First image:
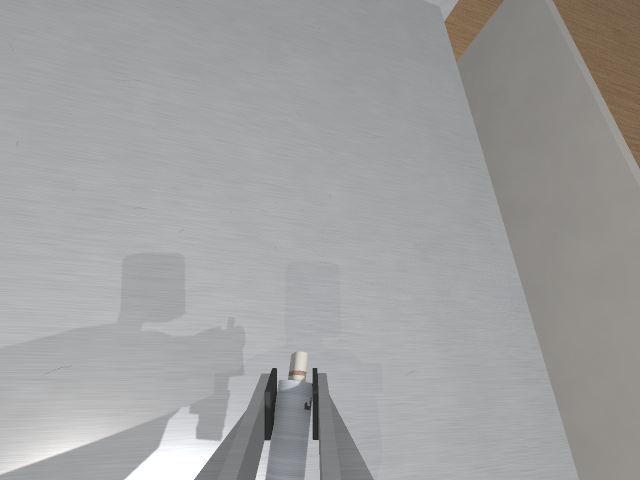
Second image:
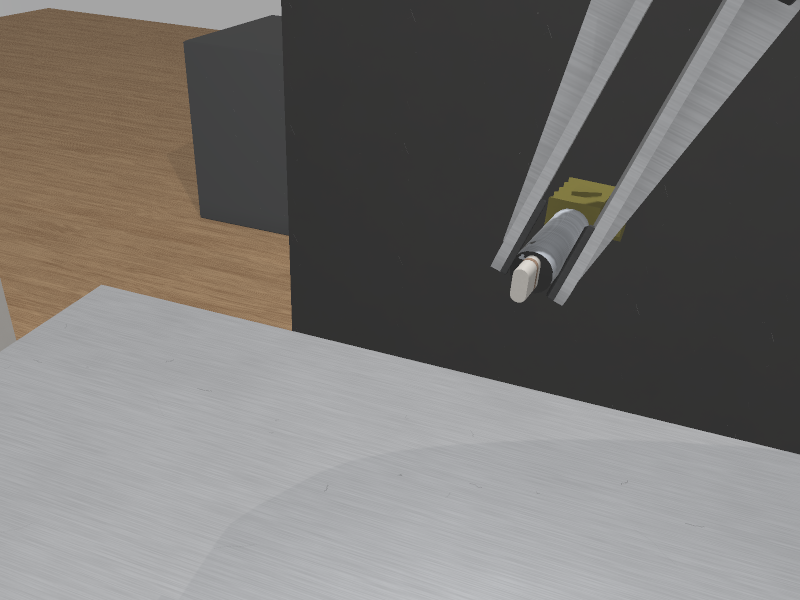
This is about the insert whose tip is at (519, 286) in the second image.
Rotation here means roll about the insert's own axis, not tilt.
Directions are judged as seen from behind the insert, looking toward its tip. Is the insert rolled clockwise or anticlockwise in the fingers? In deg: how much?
19° clockwise

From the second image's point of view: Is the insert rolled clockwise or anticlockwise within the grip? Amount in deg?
19° anticlockwise
